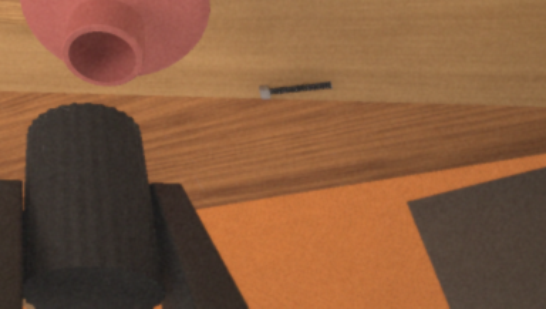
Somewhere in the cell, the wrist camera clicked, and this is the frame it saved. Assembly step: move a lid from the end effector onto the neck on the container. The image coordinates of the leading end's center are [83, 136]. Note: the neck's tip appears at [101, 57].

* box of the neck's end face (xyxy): [61, 25, 143, 87]
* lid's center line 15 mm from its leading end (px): [87, 207]
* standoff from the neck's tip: 20.1 mm
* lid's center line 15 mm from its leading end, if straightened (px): [71, 201]

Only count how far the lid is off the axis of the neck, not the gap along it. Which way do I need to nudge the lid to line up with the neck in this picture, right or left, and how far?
Right, 1.0 mm

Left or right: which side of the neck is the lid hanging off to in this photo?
left

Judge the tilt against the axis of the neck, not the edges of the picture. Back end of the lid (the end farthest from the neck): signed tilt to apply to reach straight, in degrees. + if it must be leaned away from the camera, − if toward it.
-6°

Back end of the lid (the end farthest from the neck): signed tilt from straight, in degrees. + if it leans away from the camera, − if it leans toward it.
6°

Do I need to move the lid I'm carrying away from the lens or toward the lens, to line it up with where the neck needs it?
I need to move it toward the lens.

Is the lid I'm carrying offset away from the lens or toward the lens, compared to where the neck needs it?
It's offset away from the lens.

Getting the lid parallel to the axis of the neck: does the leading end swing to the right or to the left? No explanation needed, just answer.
right

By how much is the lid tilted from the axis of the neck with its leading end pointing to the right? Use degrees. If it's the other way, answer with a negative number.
-12
